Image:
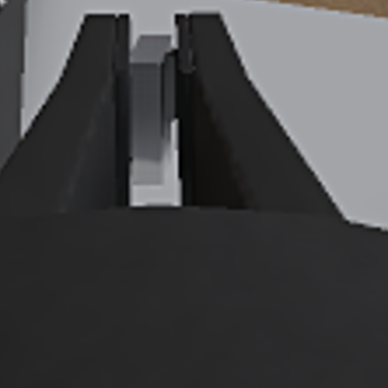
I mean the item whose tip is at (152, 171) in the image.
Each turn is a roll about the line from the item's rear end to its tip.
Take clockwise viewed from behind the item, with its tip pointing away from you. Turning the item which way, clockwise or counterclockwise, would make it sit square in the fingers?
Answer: counterclockwise

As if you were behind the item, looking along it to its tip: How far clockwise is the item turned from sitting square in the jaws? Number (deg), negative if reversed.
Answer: 10.3
